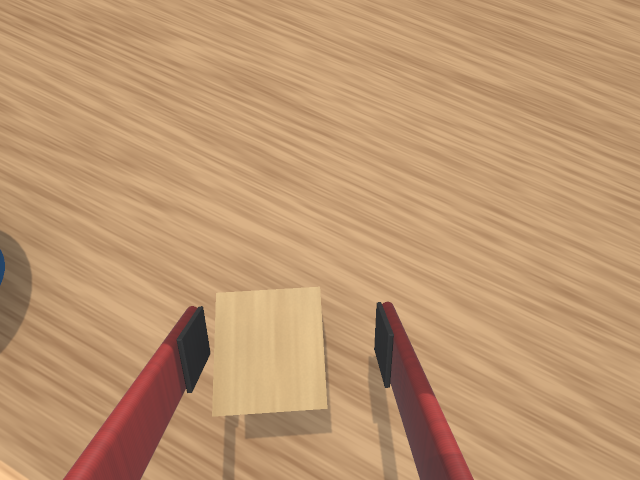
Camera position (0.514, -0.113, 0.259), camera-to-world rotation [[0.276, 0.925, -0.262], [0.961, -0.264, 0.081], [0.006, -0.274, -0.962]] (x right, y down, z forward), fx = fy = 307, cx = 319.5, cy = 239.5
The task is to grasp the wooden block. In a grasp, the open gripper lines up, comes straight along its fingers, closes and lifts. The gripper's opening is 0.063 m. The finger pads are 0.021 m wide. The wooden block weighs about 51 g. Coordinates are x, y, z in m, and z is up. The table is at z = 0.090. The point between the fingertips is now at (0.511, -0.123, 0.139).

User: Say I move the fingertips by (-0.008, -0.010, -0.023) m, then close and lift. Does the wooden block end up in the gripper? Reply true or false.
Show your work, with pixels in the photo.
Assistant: Open fingertips: (200, 318) and (339, 314)
Their height above the table: 0.026 m
Way in: clear.
The fingers overlap it by 0.035 m from their tips.
Width at the pads: 0.040 m
Once gripped, the pads press on it head-on.
Weight: about 51 g
Center of mass: (277, 344)
The pads can hold that.
Answer: true

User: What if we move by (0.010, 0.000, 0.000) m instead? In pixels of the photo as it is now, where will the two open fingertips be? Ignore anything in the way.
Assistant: (212, 357) and (384, 353)

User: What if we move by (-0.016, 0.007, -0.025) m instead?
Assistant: (235, 290) and (369, 287)
